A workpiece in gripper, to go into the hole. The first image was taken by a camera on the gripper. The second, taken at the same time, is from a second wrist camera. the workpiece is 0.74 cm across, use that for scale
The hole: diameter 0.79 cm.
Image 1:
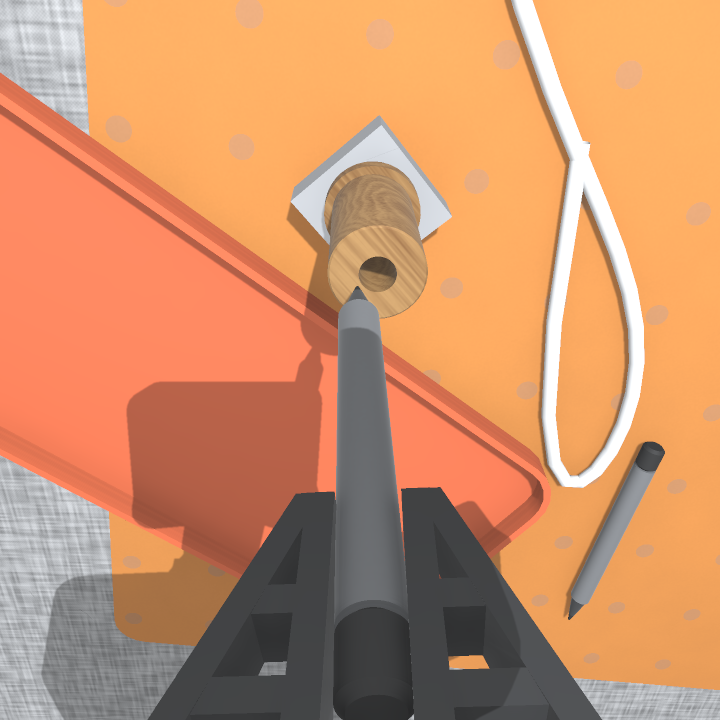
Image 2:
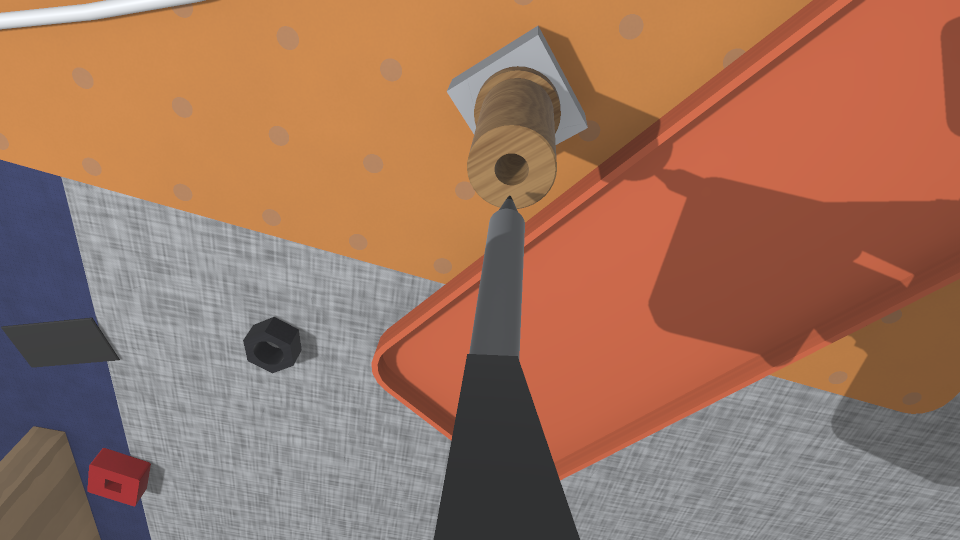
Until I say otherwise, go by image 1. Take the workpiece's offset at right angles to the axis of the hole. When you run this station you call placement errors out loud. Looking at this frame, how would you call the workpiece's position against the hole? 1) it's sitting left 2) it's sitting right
1
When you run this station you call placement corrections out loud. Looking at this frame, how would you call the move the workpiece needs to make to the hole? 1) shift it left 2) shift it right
2
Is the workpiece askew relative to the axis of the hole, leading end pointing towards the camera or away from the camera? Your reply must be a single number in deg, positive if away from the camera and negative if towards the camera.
0.0
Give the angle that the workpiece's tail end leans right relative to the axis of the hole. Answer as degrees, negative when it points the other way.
0.6
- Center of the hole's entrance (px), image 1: (377, 274)
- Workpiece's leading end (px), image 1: (357, 287)
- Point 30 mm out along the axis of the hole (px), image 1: (384, 344)
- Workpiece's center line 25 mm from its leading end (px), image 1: (360, 348)
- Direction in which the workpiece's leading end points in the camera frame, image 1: [-0.02, -0.50, 0.86]
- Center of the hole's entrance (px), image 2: (511, 169)
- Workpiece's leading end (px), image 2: (509, 197)
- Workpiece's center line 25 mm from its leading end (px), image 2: (504, 253)
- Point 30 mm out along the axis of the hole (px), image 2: (505, 233)
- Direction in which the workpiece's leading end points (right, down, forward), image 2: [0.08, -0.53, 0.84]
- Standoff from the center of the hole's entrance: 5.5 mm
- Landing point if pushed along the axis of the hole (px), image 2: (510, 186)
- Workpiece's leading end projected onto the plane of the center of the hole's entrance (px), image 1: (357, 276)
